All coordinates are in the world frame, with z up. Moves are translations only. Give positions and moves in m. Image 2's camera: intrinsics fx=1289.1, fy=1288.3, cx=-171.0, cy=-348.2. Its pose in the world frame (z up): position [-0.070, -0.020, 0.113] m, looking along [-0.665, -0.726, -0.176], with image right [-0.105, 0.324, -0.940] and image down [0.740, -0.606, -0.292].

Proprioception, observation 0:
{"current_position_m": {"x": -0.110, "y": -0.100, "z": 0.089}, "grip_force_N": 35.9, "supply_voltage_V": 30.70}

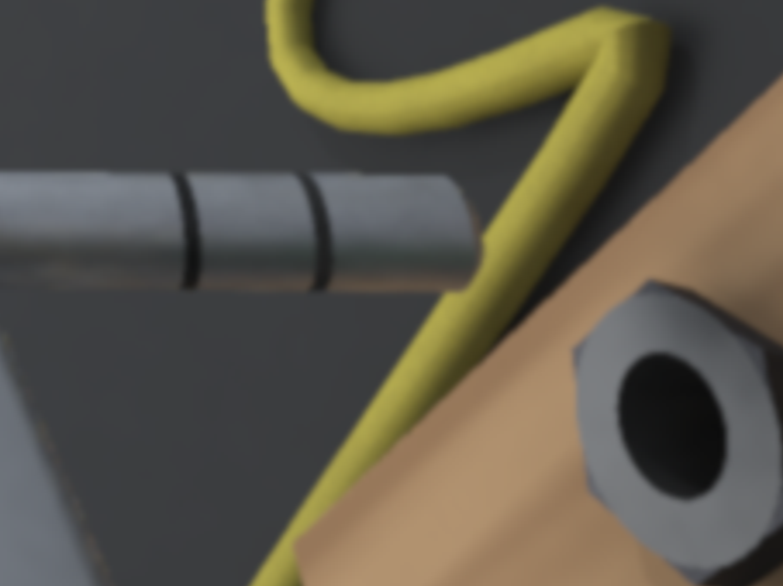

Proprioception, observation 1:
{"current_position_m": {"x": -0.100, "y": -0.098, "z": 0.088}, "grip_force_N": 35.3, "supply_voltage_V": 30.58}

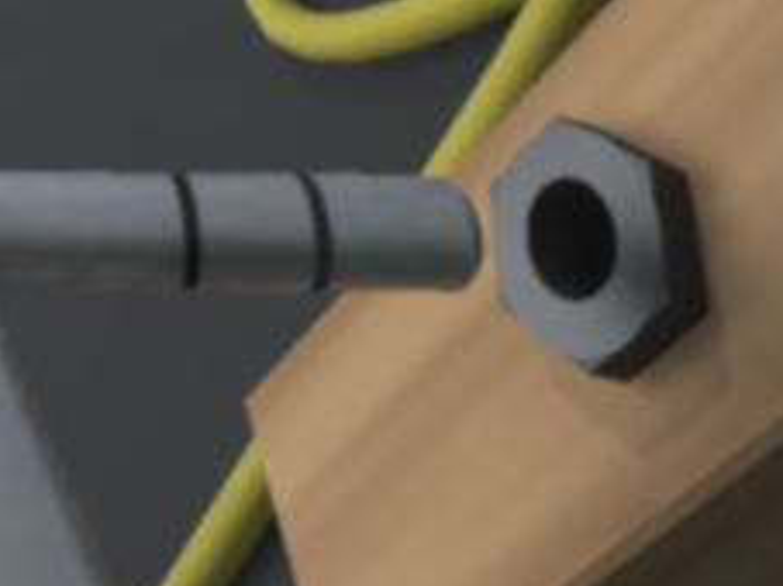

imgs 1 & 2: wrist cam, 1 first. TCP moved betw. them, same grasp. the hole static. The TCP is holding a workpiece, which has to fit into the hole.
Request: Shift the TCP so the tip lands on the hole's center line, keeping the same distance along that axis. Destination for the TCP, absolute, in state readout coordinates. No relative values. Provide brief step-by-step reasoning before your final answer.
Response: Now at {"x": -0.100, "y": -0.098, "z": 0.088}
Move by {"x": -0.001, "y": 0.000, "z": 0.000}
x: -0.100 - 0.001 = -0.101
y: -0.098 + 0.000 = -0.098
z: 0.088 + 0.000 = 0.088
So: {"x": -0.101, "y": -0.098, "z": 0.088}
